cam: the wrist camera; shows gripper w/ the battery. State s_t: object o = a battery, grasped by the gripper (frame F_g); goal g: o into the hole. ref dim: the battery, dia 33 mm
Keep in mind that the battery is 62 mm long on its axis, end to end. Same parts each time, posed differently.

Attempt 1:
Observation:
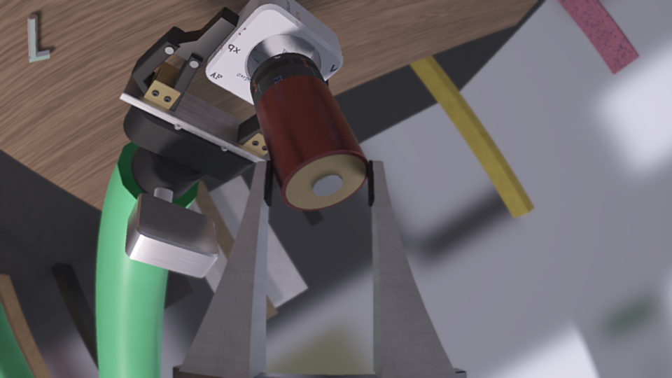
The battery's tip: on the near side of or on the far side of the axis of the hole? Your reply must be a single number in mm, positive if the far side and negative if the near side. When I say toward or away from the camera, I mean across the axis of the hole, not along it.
0
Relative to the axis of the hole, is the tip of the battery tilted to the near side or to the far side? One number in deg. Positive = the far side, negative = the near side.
1
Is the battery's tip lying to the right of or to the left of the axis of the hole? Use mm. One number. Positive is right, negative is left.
1

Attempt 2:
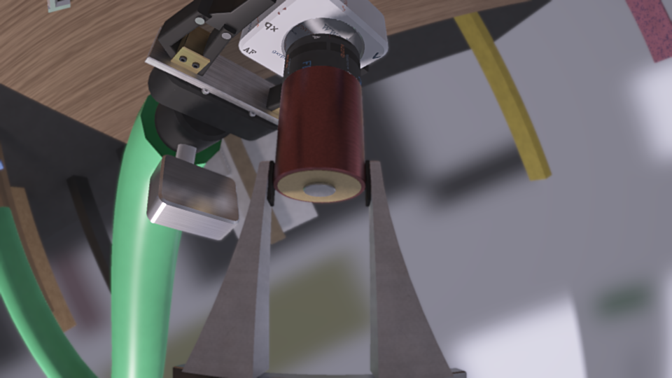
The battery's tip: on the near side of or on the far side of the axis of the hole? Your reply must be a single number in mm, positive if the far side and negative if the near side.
0
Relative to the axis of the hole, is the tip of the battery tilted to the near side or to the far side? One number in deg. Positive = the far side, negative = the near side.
0
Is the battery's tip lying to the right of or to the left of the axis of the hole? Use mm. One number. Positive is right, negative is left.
0

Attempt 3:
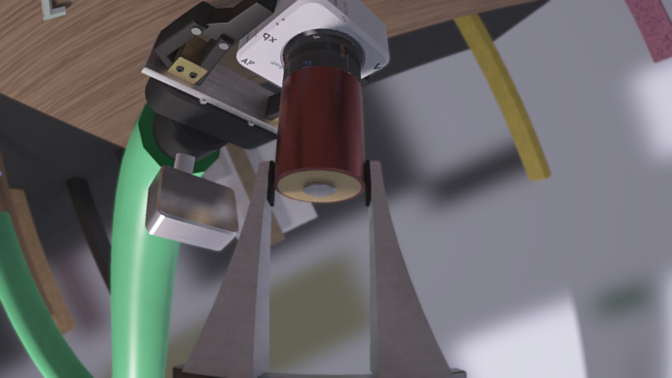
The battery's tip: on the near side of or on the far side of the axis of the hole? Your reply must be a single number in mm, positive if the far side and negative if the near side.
0
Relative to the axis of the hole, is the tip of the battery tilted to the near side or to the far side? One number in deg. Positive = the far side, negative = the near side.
0
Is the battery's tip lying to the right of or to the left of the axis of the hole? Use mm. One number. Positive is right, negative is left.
0

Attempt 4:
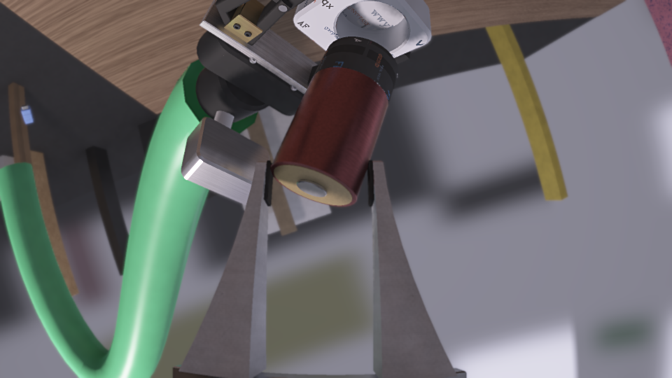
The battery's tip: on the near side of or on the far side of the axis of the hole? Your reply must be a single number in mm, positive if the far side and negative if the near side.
-3
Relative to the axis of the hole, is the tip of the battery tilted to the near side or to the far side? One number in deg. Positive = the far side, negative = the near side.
0
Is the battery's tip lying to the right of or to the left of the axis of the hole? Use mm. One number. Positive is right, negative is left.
-3

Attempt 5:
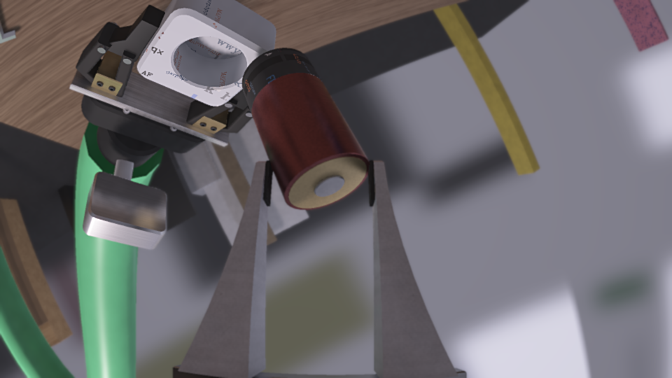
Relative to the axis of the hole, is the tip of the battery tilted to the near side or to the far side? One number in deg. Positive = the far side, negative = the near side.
14
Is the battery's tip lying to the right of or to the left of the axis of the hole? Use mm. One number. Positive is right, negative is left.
32

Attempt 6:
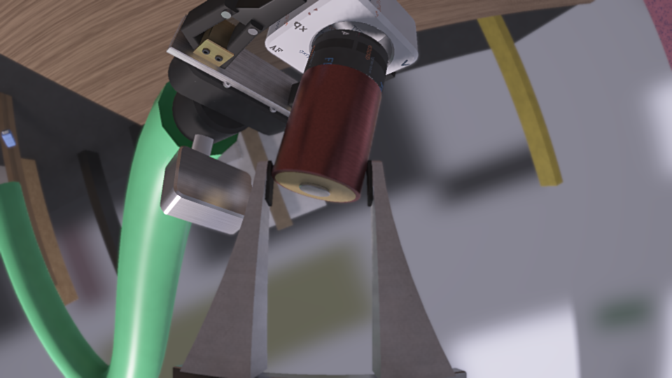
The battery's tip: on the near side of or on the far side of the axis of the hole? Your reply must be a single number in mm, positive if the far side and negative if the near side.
-3
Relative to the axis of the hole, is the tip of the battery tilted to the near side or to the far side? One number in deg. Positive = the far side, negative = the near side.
-4
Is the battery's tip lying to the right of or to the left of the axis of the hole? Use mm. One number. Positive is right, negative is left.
0

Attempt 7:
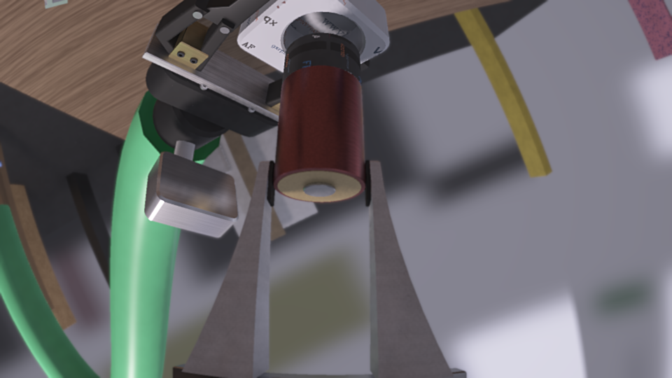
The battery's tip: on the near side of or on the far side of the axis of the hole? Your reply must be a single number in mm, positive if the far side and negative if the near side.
3
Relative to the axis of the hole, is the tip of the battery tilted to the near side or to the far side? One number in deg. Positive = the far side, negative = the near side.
0

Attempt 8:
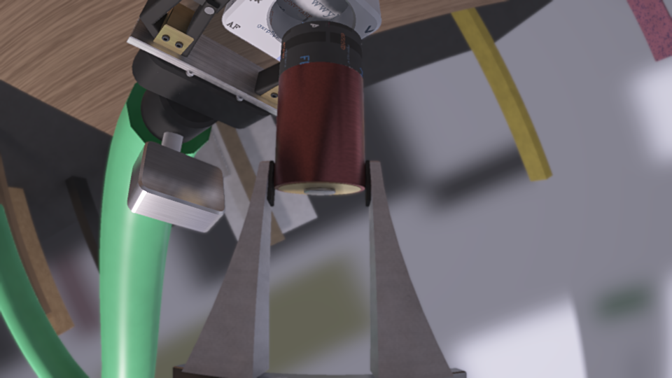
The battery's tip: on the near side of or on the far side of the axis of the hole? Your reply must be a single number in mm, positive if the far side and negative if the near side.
3
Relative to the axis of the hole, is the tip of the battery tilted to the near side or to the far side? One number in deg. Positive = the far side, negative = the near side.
-14
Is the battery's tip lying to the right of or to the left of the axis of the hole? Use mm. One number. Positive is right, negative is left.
5
